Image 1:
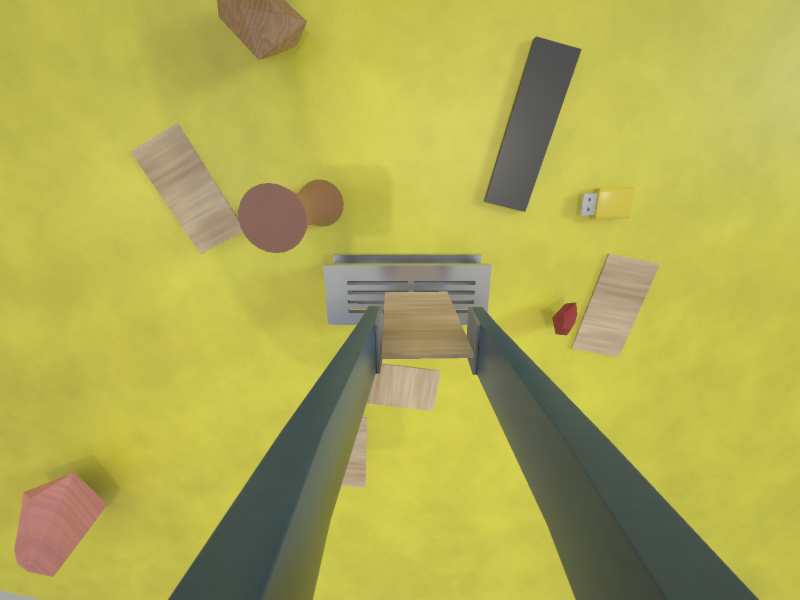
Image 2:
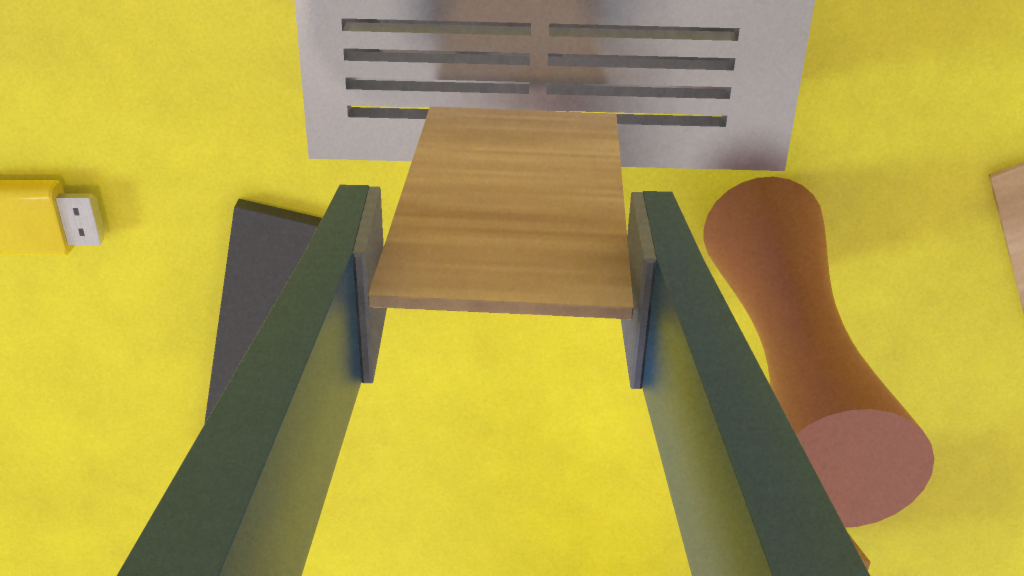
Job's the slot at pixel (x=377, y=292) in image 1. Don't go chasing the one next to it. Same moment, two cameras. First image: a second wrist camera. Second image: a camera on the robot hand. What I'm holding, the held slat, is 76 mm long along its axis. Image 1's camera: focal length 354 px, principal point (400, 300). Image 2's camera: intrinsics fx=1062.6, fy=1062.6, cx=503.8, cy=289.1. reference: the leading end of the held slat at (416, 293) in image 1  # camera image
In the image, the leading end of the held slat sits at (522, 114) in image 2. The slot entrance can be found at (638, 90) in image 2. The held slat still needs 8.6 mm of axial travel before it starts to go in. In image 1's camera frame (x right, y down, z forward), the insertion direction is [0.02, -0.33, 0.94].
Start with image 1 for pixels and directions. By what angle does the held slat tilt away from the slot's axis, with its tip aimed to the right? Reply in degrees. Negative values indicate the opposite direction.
-2

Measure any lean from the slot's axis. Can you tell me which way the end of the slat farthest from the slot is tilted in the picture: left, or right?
Right

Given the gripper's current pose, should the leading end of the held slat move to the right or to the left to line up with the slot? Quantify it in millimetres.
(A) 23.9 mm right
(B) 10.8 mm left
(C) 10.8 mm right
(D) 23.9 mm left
D

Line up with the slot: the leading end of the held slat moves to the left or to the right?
Left

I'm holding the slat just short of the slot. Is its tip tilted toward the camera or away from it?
Toward the camera.

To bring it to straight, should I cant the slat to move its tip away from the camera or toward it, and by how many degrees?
Tip away from the camera, 2°

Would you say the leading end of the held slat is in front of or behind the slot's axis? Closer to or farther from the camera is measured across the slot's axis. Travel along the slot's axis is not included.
In front

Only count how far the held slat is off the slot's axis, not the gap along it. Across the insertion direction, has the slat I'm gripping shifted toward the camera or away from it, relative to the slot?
It has shifted toward the camera.
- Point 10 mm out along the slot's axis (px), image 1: (376, 297)
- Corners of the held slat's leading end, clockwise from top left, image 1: (384, 292), (447, 291), (447, 294), (385, 295)
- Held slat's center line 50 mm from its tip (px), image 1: (422, 329)
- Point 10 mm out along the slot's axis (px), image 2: (642, 109)
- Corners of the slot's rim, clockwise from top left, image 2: (546, 82), (731, 87), (729, 99), (546, 94)
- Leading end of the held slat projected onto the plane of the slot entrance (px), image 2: (523, 98)
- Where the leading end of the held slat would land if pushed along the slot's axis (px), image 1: (415, 289)
